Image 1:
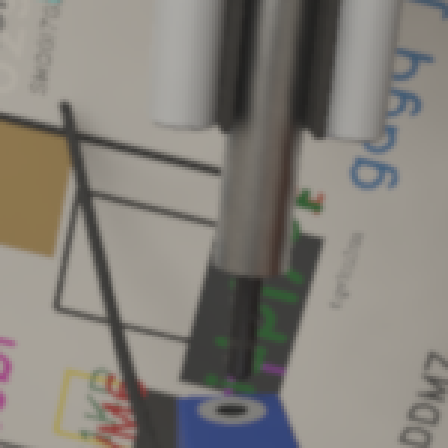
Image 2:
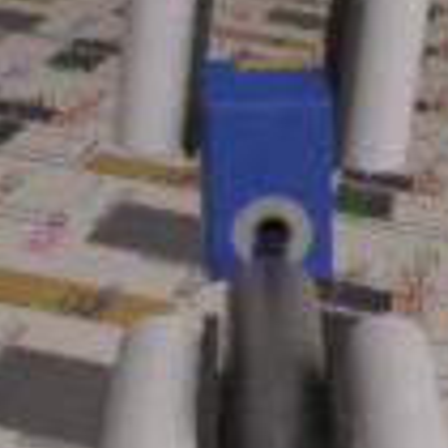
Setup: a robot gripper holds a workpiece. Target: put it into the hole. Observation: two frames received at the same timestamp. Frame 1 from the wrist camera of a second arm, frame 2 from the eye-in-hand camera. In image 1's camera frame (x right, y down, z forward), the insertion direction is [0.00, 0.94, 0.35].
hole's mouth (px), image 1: (231, 410)
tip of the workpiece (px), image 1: (238, 376)
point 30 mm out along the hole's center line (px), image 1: (234, 168)
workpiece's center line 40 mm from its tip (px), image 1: (274, 37)
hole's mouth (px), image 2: (272, 233)
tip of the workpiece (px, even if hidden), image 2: (269, 243)
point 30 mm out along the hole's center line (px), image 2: (303, 362)
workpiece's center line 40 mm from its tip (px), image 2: (273, 433)
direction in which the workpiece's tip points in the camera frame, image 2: [0.05, -0.34, 0.94]
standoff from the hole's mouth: 4.8 mm
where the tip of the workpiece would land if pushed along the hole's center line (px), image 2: (265, 225)
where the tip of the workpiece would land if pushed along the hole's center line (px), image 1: (238, 413)
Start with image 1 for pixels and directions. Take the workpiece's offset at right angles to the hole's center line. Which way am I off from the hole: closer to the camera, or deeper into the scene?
Closer to the camera.
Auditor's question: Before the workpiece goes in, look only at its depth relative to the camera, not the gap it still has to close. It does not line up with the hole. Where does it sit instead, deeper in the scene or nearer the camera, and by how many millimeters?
Nearer the camera, 0.8 mm
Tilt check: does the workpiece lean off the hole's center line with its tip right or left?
left
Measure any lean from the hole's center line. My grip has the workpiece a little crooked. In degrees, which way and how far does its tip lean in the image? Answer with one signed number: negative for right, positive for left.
5°
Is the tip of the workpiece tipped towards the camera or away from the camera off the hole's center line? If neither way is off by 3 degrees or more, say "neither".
neither
